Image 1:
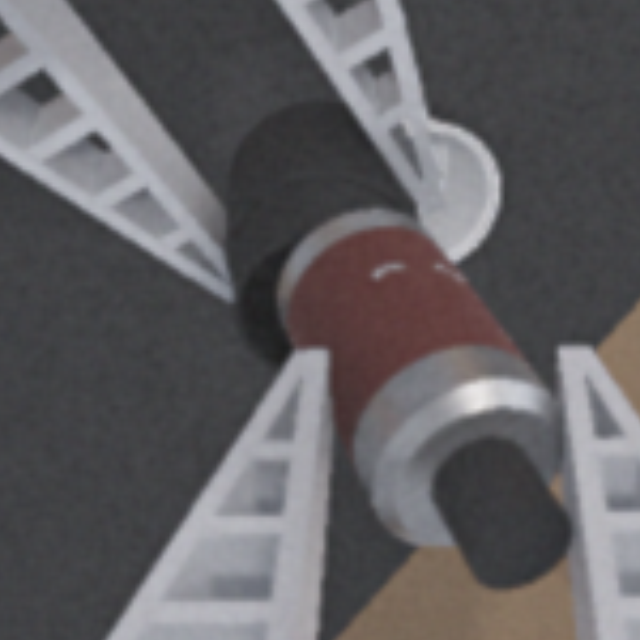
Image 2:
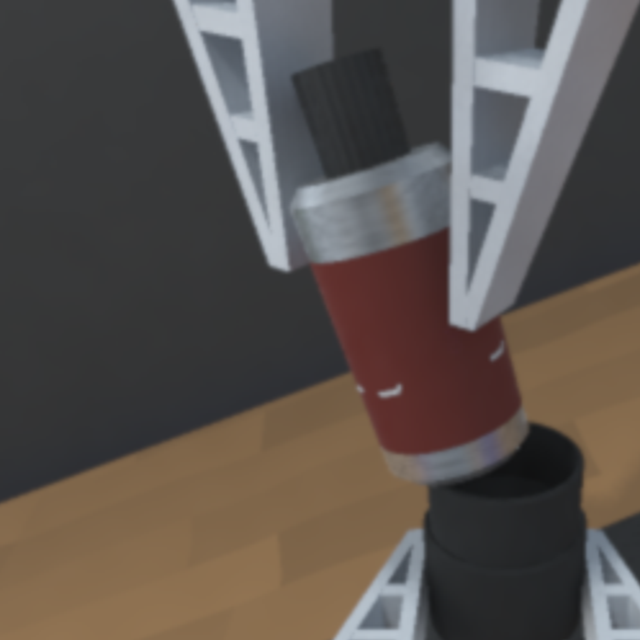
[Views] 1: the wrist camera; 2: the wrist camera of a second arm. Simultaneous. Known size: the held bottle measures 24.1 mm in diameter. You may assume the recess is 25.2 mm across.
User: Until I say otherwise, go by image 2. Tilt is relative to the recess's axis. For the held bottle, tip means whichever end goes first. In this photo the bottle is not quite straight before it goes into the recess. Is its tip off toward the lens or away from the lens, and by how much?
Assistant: Toward the lens, 6°
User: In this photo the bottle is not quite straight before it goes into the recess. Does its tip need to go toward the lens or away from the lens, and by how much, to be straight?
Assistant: Away from the lens, 6°
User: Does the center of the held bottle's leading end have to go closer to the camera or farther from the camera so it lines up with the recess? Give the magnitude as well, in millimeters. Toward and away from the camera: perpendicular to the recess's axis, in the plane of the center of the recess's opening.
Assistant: 3.5 mm farther
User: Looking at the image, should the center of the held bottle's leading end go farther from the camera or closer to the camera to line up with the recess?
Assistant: Farther
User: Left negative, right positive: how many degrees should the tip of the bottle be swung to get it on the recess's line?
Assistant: -14°
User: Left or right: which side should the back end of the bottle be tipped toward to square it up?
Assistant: Right
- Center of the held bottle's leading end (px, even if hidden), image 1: (358, 280)
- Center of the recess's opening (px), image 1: (327, 310)
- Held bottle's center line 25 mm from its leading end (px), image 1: (420, 381)
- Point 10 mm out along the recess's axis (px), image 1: (329, 352)
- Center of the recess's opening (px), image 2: (505, 457)
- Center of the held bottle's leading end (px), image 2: (461, 454)
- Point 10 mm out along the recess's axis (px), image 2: (505, 404)
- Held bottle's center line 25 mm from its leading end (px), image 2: (413, 306)
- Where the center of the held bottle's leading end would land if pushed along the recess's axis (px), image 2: (461, 468)
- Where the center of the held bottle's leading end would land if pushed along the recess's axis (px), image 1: (357, 269)
